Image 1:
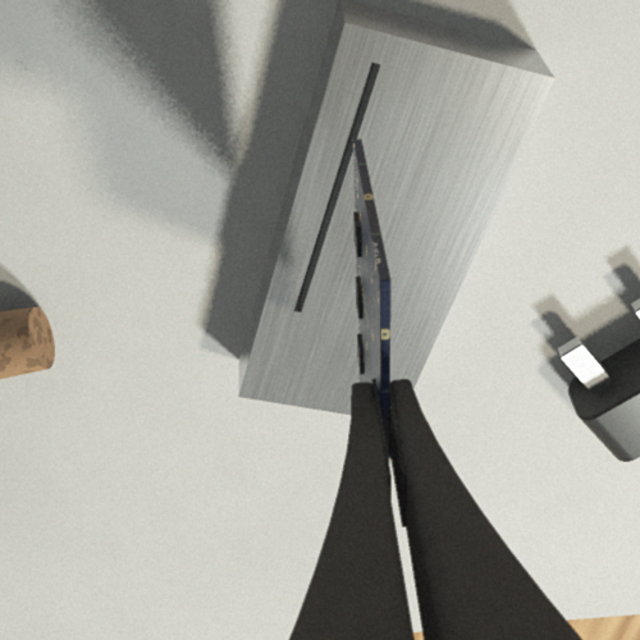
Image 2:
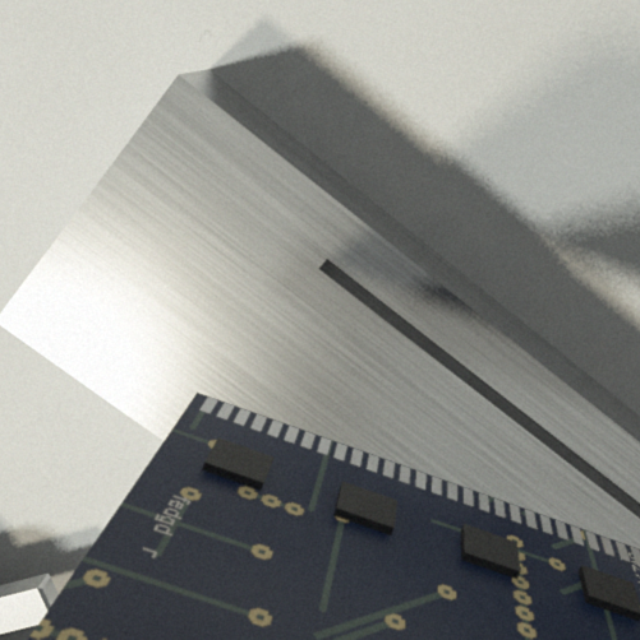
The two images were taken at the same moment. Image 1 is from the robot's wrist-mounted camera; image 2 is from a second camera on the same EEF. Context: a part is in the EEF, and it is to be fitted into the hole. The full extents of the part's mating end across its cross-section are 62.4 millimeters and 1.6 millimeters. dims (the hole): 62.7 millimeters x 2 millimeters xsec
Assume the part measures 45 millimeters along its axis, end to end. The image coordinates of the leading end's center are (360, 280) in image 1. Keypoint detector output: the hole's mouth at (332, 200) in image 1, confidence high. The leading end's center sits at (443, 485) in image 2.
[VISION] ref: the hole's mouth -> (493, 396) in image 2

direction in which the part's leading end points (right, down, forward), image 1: [-0.06, -0.66, 0.75]
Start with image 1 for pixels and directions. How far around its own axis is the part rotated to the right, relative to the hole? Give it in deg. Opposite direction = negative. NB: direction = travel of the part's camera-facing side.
-18
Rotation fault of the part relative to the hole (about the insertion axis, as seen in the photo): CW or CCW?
CCW
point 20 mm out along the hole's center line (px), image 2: (502, 464)
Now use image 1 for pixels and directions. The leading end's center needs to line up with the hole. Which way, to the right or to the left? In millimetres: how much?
left, 3.3 mm
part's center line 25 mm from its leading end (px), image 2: (442, 623)
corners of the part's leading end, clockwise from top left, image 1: (352, 144), (361, 143), (366, 388), (359, 389)
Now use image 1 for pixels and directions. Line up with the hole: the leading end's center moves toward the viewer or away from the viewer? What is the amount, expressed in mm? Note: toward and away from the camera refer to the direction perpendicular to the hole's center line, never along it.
toward, 6.5 mm
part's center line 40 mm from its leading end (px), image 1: (382, 413)
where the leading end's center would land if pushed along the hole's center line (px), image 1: (351, 223)
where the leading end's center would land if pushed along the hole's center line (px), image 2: (444, 405)
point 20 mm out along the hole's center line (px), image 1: (339, 249)
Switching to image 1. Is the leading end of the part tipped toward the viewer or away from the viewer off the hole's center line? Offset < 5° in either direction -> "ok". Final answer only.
ok
